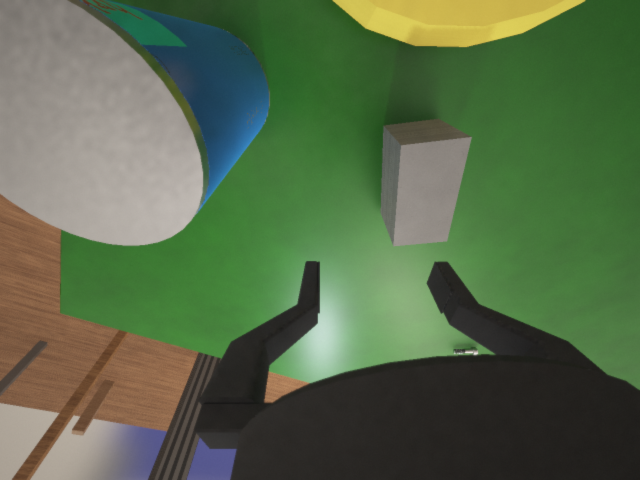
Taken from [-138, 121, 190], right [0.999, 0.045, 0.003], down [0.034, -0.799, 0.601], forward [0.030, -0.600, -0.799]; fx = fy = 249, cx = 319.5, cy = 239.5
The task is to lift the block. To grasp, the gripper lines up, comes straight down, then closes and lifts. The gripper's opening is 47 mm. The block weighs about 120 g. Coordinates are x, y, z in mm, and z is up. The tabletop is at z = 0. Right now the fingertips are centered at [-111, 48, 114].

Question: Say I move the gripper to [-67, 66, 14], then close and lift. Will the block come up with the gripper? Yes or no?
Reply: Yes

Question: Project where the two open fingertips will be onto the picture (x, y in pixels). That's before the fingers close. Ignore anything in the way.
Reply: [382, 156] and [448, 156]

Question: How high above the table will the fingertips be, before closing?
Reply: 14 mm

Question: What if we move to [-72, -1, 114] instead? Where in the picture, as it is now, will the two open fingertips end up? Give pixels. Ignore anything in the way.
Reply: [386, 338] and [472, 338]

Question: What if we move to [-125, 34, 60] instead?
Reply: [296, 226] and [370, 226]
